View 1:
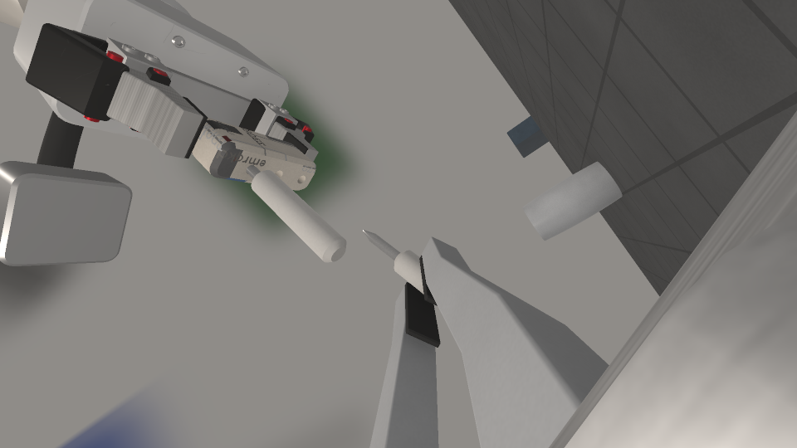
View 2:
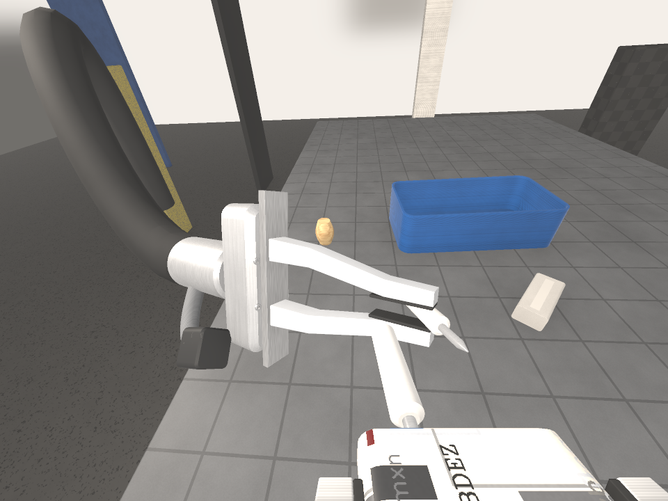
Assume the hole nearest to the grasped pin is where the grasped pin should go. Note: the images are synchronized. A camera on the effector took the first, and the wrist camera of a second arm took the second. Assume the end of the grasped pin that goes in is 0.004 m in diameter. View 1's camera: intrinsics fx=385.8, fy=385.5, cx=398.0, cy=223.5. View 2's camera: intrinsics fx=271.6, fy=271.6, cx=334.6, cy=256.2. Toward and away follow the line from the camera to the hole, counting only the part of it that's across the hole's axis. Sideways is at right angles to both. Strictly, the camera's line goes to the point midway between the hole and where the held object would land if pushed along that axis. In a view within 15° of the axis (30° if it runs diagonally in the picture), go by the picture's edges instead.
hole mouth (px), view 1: x=301, y=179
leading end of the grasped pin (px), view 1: x=363, y=230
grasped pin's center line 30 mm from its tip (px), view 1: x=414, y=269
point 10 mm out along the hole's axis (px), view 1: x=315, y=191
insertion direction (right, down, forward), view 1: [-0.70, -0.59, 0.40]
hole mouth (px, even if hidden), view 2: x=522, y=442
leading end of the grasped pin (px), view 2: x=467, y=351
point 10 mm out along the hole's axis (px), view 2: x=500, y=411
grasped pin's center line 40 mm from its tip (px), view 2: x=426, y=313
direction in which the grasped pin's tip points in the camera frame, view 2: [0.09, 0.19, -0.98]
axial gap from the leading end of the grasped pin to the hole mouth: 39.3 mm
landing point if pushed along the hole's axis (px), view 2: x=536, y=443
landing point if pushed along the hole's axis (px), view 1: x=307, y=180
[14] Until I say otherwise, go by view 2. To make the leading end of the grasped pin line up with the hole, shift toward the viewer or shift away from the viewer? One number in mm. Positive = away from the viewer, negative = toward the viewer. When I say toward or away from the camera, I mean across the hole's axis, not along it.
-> -2.5
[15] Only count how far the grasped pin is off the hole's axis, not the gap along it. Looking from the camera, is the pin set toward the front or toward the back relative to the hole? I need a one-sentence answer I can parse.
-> It is set toward the back.
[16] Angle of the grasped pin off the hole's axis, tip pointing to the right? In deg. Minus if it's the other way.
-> 7.8
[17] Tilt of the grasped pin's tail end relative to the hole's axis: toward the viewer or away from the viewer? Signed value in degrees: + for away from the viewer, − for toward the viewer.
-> 1.4
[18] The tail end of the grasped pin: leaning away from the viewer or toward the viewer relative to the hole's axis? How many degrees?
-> away, 1.4°
